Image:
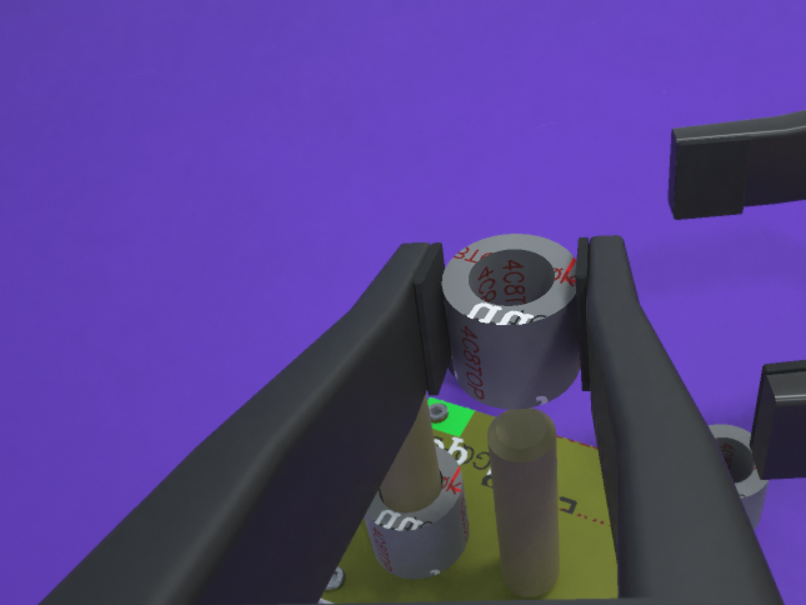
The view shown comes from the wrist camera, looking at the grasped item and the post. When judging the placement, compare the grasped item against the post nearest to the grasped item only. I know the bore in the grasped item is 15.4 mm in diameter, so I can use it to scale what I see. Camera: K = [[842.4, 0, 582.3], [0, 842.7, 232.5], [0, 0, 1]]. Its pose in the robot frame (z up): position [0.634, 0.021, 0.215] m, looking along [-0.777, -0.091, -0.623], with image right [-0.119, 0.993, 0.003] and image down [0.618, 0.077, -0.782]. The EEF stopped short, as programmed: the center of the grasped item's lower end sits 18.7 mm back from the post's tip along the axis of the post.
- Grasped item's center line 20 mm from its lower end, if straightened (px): (512, 283)
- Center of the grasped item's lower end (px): (517, 360)
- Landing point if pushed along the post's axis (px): (521, 422)
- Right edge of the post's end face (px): (546, 425)
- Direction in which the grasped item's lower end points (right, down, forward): [0.00, 0.79, 0.62]
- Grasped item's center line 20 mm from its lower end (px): (512, 283)

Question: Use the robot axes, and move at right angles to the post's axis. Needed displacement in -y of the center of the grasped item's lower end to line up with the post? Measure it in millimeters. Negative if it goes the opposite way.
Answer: -0.2
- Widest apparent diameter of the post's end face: 51 px
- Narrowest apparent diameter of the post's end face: 40 px

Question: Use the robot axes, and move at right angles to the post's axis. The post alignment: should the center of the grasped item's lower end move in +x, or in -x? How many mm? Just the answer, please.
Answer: +x, 1.3 mm

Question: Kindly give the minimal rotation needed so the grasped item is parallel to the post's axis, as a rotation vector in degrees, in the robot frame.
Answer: [0, 0, 0]

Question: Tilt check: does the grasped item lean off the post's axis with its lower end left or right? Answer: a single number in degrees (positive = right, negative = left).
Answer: 0

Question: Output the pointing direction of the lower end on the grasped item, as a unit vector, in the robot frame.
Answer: [0.01, 0.01, -1.00]
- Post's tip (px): (521, 427)
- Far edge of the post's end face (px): (520, 408)

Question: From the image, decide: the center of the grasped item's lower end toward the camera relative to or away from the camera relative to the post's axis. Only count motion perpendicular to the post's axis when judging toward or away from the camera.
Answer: Away

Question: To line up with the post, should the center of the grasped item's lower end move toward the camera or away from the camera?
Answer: Toward
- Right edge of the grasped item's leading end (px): (580, 355)
